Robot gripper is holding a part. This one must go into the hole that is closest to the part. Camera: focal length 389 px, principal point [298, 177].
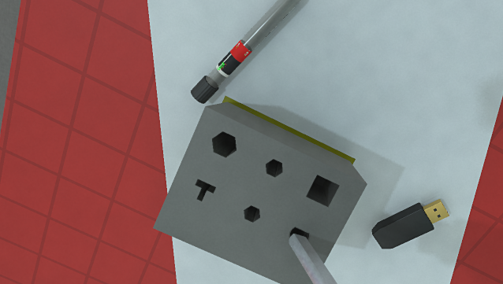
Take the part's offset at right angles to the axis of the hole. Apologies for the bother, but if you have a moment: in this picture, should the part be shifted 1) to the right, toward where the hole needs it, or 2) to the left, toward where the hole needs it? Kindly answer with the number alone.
1

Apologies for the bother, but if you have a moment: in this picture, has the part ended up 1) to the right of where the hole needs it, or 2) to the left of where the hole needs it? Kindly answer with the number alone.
2

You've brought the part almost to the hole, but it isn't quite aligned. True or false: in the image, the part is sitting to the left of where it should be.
True

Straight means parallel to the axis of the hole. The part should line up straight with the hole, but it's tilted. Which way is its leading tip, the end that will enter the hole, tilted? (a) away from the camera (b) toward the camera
b

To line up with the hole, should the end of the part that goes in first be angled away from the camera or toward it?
away

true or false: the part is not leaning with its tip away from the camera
true

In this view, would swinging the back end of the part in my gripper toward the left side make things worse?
No
